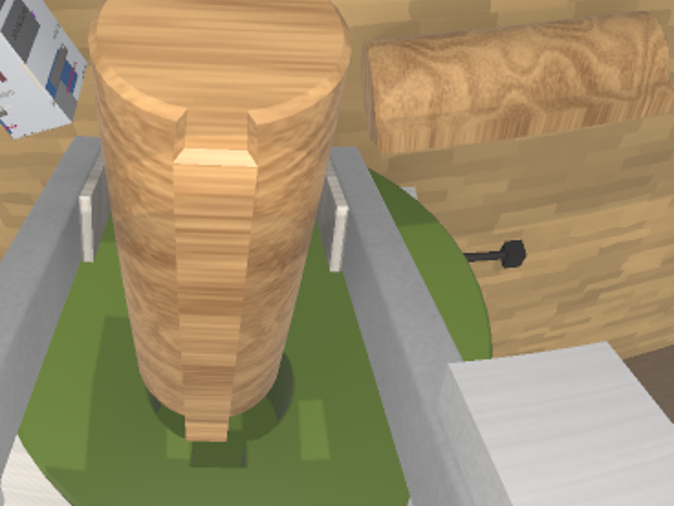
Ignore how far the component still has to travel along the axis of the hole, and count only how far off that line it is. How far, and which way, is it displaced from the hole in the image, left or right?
3.2 mm left
